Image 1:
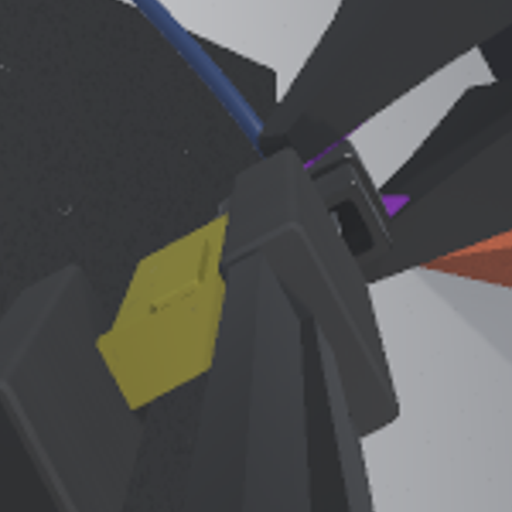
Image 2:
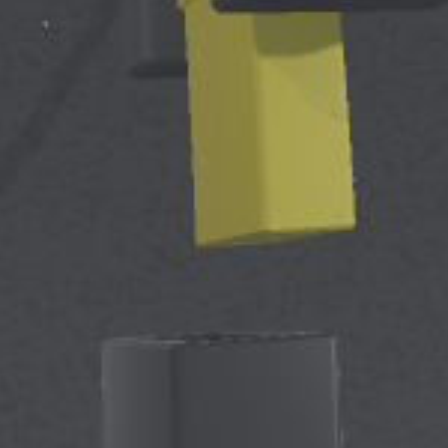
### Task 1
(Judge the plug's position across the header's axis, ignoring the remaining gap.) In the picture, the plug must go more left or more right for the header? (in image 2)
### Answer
More left

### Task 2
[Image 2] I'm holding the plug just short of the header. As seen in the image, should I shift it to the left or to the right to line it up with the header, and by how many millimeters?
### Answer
To the left, 5 mm

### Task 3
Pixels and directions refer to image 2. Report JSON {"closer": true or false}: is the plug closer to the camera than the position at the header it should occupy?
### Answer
{"closer": false}
